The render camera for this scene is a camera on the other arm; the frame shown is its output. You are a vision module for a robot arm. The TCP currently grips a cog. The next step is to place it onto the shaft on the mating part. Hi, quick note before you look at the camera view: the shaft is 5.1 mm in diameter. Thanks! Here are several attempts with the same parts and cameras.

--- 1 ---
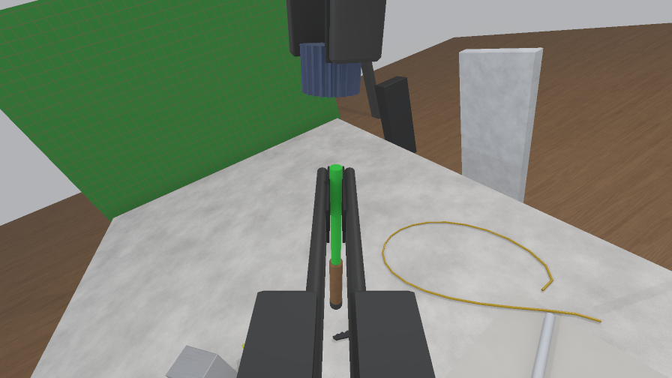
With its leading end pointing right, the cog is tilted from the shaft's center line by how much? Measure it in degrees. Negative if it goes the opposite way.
-1

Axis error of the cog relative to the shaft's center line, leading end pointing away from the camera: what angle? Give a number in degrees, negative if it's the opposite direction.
-5
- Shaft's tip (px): (335, 167)

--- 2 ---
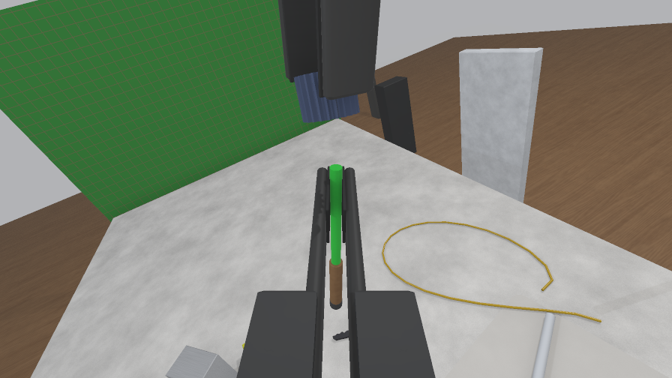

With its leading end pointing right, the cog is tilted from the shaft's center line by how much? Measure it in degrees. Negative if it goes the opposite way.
10

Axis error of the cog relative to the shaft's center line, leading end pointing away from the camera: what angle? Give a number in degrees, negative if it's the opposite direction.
-16
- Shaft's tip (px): (335, 167)
